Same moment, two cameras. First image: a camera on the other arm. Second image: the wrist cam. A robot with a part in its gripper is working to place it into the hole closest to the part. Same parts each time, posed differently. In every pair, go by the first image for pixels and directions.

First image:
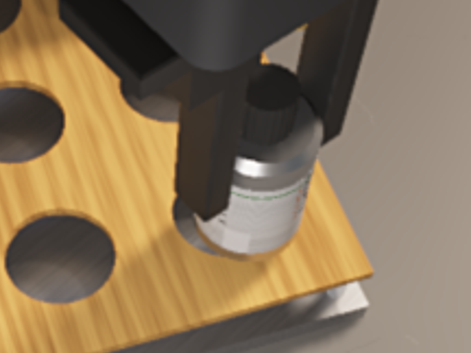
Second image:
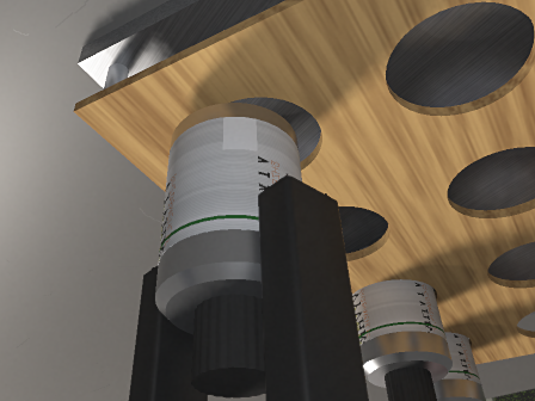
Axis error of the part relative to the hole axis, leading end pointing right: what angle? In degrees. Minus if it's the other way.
0
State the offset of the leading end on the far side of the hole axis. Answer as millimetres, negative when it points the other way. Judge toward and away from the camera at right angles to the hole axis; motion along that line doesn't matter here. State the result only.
-5
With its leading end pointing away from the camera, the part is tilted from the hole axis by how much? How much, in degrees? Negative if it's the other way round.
0
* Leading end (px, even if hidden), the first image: (245, 220)

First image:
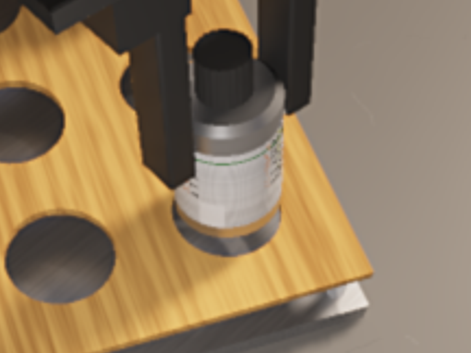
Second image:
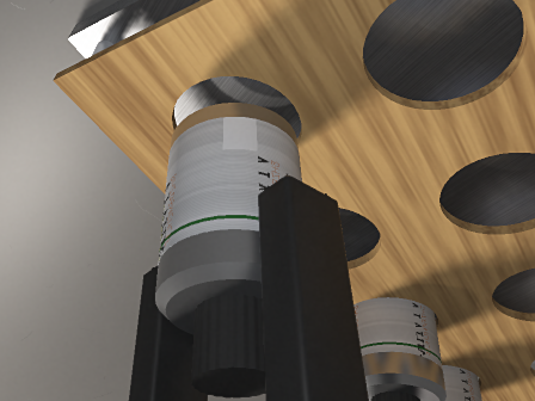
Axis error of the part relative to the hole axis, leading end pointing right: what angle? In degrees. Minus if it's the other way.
7
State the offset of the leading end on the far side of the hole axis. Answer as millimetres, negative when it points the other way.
0
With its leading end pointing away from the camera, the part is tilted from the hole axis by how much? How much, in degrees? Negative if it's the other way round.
-4
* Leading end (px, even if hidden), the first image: (227, 200)
